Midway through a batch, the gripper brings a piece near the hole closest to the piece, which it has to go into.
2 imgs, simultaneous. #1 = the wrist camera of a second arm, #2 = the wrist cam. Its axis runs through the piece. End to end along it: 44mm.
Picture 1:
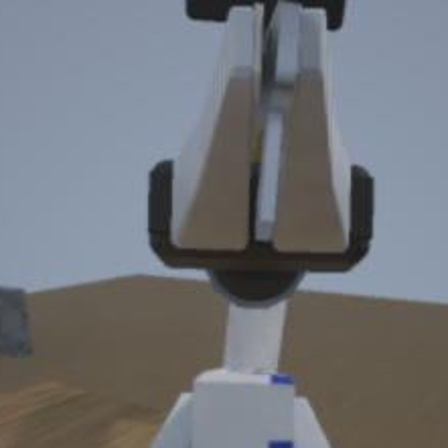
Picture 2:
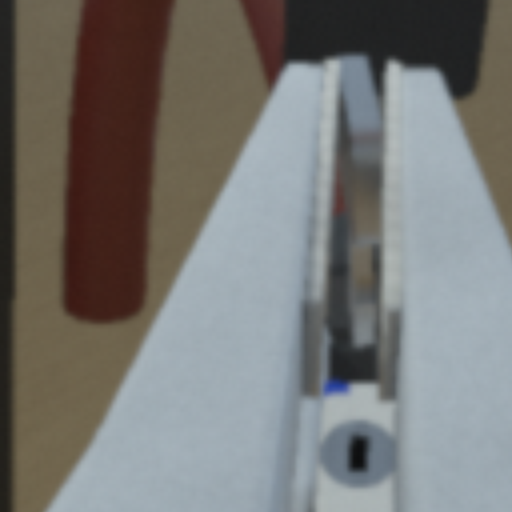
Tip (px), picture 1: [262, 239]
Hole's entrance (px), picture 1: [258, 373]
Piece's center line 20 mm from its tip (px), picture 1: [270, 139]
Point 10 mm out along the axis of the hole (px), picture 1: [260, 322]
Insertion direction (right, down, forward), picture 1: [-0.04, 1.00, -0.01]
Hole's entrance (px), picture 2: [358, 453]
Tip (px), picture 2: [363, 339]
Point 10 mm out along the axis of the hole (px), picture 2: [360, 410]
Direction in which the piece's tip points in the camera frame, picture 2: [0.02, 0.86, 0.52]
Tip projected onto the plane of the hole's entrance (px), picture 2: [358, 460]
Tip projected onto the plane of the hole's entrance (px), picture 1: [257, 373]
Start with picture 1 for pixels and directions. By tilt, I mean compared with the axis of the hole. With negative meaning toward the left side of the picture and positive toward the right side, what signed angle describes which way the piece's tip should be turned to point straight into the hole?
+2.6°
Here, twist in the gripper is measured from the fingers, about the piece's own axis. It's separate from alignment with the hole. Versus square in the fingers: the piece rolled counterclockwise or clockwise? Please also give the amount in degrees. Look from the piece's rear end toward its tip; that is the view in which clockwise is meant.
9.5 deg counterclockwise
